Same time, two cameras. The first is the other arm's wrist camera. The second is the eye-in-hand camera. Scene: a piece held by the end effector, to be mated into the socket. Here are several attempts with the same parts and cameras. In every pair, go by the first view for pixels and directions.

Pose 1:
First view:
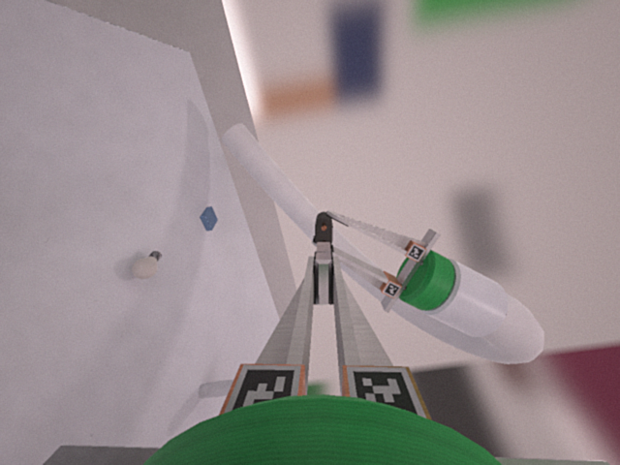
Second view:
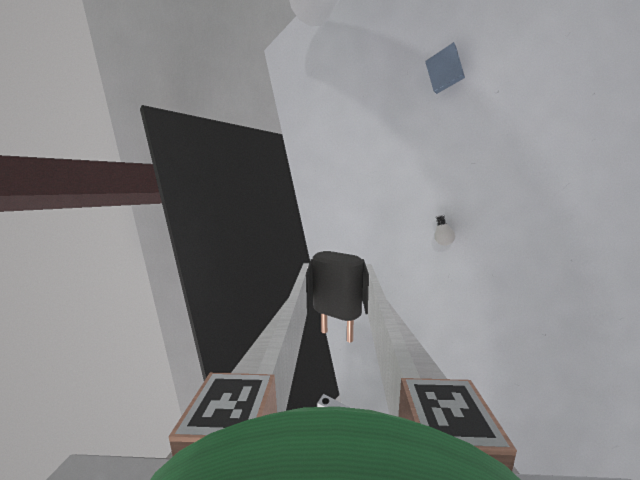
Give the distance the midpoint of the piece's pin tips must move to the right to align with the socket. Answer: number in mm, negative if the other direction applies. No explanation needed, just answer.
-0.4

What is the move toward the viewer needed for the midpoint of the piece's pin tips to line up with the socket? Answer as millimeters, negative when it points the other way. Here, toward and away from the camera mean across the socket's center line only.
0.0

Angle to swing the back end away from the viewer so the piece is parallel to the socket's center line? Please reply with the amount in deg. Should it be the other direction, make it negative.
0

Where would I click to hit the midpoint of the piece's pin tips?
(323, 238)

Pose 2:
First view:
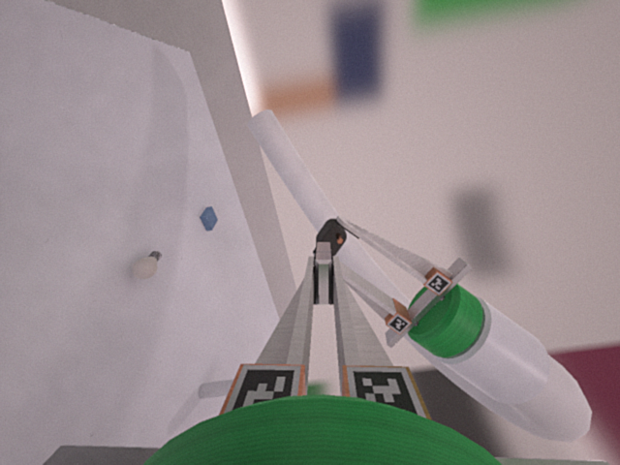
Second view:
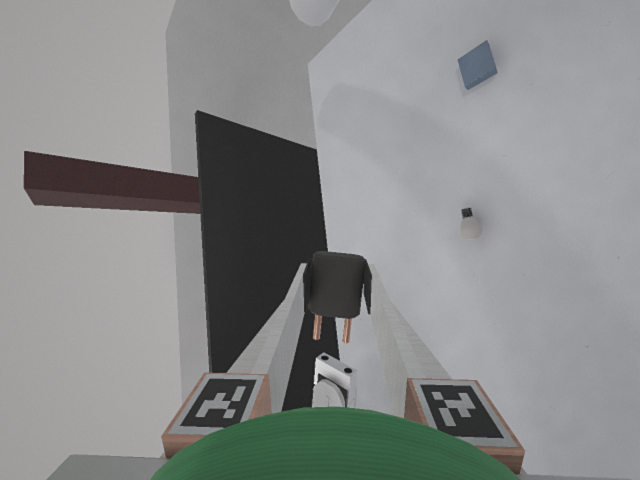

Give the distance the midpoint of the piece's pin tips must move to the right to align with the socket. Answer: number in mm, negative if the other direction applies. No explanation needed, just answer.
-7.8

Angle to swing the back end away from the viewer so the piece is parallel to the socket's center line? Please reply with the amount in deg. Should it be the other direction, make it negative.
+1

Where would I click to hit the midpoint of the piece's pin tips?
(333, 251)

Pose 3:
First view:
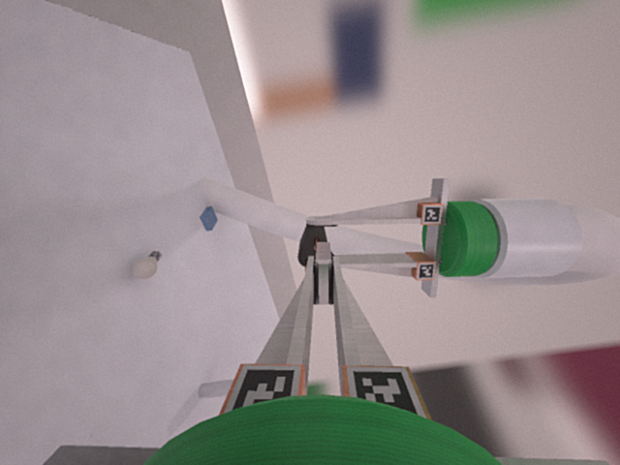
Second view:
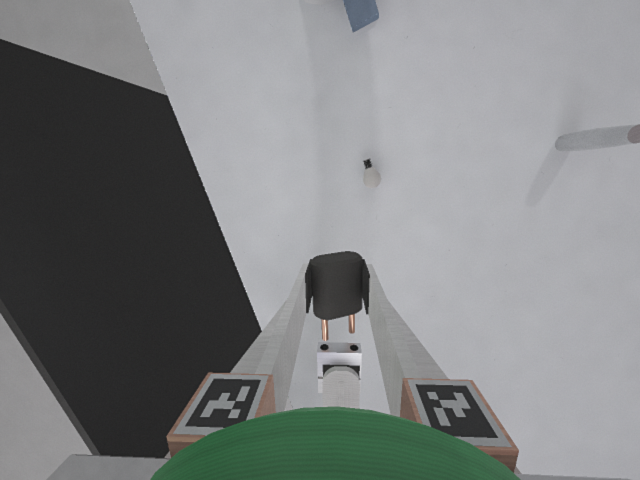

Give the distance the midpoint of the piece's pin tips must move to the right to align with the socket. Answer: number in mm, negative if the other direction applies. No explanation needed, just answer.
+7.8

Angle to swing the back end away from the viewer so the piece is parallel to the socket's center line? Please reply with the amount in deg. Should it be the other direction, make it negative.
+2

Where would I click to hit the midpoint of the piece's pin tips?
(312, 259)
